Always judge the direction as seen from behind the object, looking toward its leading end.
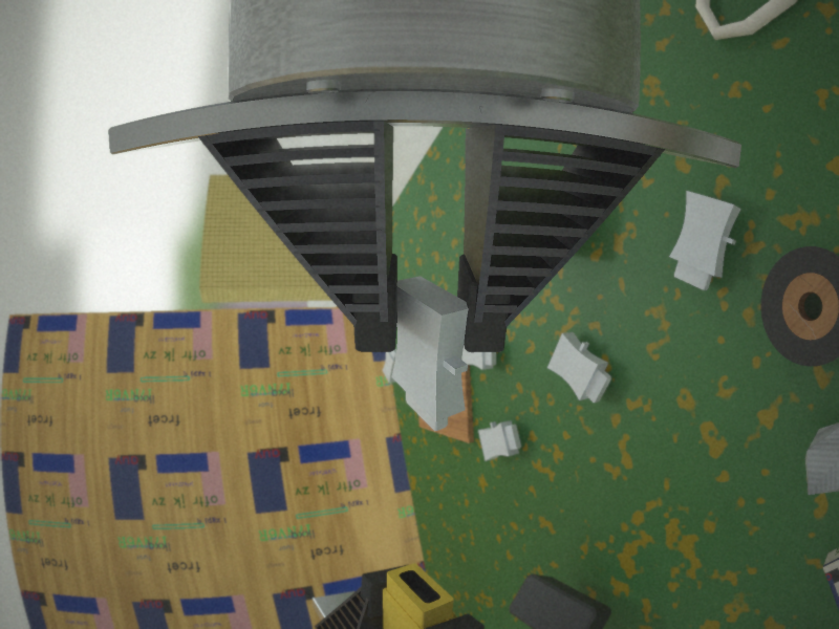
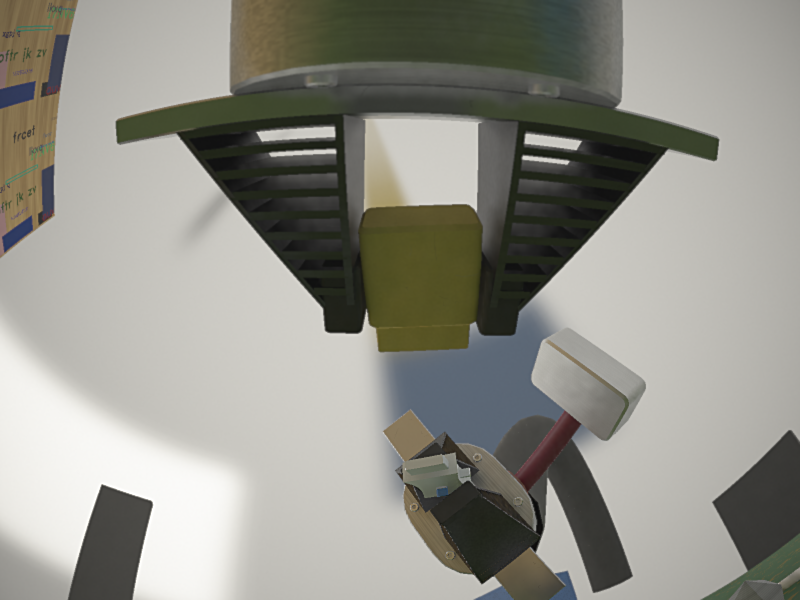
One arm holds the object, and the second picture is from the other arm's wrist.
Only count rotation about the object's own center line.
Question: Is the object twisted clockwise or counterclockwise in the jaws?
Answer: counterclockwise
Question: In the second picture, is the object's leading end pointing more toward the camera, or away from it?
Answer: toward
